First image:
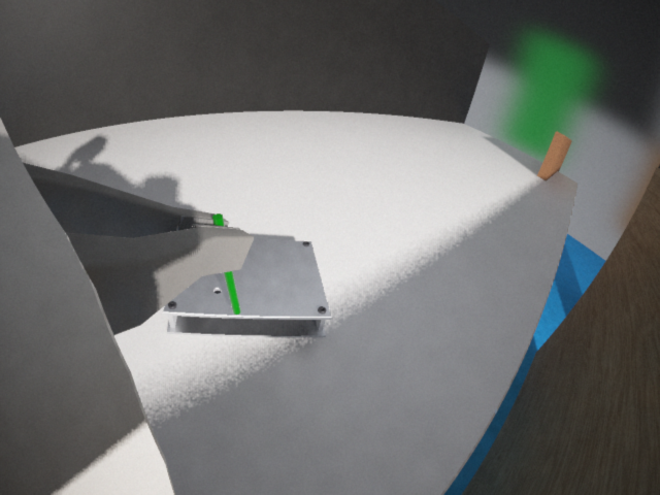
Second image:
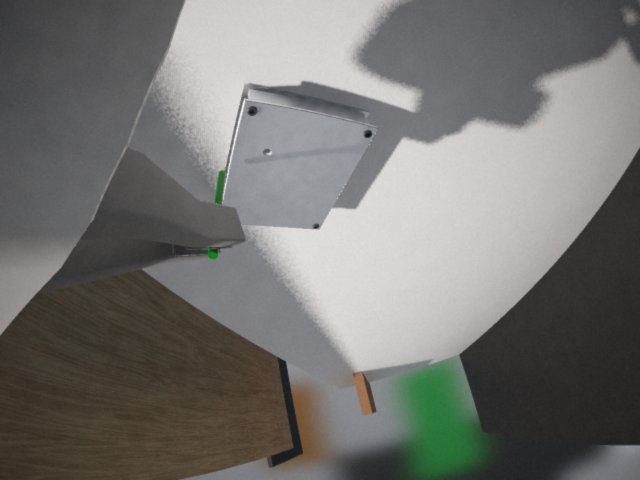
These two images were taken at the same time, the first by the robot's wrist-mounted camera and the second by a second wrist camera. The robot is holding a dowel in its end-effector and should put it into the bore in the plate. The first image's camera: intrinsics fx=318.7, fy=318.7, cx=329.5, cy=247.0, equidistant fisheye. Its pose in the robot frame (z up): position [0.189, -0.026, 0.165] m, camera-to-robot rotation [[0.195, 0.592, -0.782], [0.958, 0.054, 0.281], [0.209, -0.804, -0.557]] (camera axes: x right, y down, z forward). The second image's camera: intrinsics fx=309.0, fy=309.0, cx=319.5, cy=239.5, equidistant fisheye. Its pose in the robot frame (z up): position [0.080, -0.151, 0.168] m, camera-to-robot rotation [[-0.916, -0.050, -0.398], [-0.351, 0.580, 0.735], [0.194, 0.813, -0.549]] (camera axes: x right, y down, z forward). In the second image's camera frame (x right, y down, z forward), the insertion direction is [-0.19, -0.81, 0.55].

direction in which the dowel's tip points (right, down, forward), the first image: [-0.07, 0.75, 0.65]
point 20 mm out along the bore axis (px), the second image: (270, 174)
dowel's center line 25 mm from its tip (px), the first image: (230, 281)
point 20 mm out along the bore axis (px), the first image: (216, 266)
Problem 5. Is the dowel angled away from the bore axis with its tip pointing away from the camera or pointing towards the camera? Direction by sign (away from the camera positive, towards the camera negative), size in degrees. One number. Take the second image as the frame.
10
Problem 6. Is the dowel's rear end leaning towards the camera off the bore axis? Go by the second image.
yes
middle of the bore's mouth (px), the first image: (217, 290)
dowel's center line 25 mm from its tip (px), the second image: (218, 199)
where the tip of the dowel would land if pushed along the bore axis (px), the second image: (222, 163)
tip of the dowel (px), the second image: (222, 173)
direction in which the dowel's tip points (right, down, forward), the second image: [-0.17, -0.71, 0.69]
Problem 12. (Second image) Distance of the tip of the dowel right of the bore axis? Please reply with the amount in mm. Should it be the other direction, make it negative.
-27.6
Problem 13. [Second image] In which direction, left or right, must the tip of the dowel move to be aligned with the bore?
right
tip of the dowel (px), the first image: (237, 311)
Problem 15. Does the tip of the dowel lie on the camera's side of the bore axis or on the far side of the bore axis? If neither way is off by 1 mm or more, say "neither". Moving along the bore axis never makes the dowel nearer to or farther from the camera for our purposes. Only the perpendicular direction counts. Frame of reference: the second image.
far side
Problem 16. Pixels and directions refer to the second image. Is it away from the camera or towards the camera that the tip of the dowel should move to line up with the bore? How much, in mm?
7.0 mm towards
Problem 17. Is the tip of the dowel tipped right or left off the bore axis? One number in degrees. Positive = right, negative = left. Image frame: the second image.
3
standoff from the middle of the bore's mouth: 8.9 mm
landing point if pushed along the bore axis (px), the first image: (236, 321)
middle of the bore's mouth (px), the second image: (267, 152)
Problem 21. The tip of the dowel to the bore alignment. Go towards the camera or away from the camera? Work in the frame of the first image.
away
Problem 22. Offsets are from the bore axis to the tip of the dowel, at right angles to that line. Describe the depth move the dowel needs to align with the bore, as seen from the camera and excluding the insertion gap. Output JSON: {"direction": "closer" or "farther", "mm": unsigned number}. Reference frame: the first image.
{"direction": "farther", "mm": 25.9}
